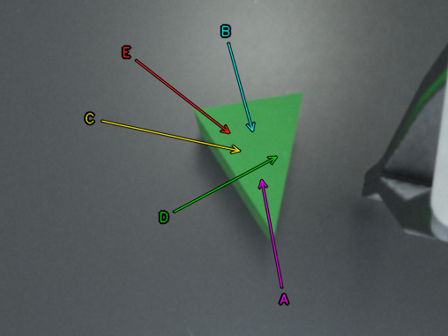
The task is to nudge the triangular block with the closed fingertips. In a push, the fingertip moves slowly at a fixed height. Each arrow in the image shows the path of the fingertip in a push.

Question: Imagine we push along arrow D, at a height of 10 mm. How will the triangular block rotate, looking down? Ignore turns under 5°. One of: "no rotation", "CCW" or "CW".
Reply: CCW
